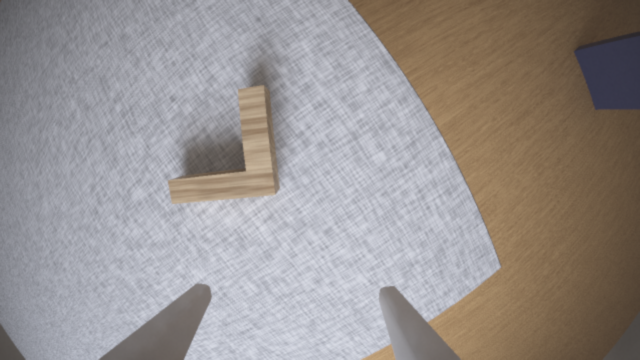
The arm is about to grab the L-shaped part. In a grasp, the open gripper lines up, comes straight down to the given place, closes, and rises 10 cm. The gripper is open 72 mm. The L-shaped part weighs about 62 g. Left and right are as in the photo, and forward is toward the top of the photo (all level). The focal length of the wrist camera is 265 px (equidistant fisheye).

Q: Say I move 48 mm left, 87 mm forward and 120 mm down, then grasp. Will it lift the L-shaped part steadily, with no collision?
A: Yes.
